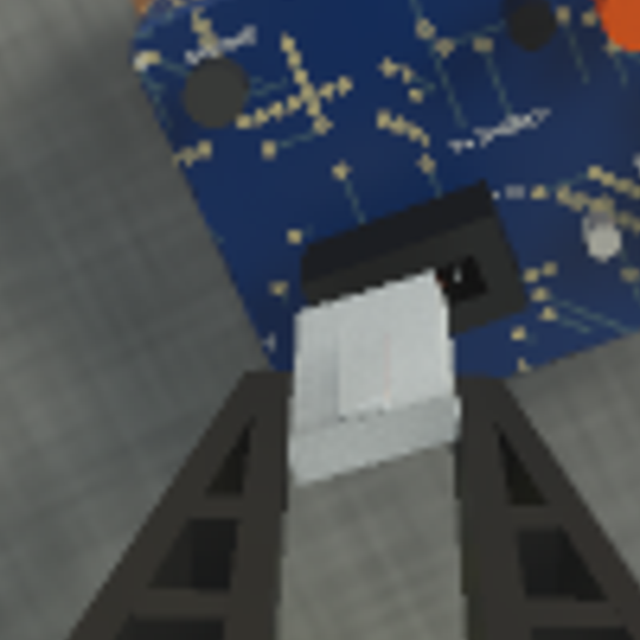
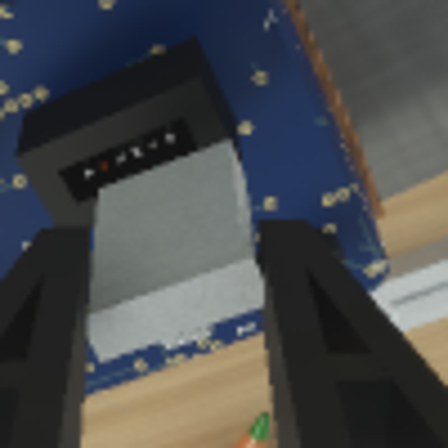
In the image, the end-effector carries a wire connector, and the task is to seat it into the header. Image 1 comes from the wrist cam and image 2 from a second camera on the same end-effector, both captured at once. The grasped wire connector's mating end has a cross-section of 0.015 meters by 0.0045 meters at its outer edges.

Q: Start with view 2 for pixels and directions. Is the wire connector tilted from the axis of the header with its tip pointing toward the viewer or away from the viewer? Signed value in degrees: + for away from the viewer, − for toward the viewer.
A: 3

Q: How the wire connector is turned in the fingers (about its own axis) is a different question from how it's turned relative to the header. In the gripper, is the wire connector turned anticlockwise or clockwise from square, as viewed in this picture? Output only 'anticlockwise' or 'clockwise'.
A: anticlockwise

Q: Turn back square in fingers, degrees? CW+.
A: +21°

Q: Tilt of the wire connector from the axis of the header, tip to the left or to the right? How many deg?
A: 0°

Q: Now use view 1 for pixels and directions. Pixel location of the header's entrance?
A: (415, 297)

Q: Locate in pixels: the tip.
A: (372, 308)

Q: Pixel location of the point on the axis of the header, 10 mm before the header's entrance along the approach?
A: (417, 336)

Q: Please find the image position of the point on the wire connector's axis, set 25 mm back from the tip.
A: (373, 430)

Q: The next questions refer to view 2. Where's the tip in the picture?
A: (171, 181)

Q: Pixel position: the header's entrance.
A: (128, 161)

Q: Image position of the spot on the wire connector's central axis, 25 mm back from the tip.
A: (174, 302)

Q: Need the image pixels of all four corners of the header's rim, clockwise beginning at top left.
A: (57, 170), (182, 116), (200, 152), (76, 204)

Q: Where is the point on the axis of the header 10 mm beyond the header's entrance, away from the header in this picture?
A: (126, 206)

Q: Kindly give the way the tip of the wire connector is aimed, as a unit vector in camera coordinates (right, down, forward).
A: [0.05, -0.49, 0.87]

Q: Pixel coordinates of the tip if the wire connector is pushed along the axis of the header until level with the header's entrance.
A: (170, 163)

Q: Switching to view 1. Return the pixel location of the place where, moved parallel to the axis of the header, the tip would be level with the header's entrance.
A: (372, 293)
